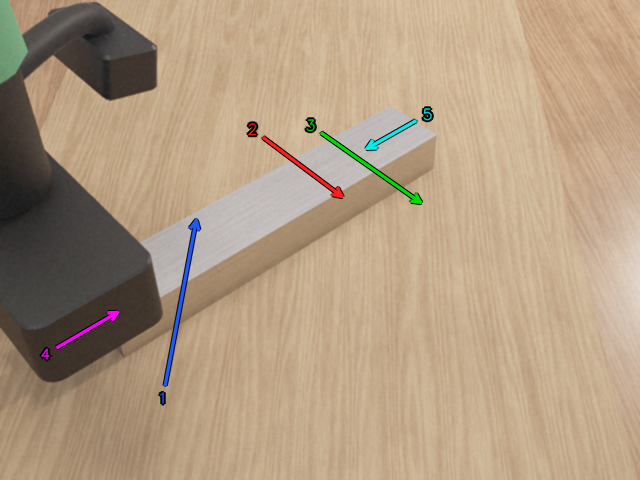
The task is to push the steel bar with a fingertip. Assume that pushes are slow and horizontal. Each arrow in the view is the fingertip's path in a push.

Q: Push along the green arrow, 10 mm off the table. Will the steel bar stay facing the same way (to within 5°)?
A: No.
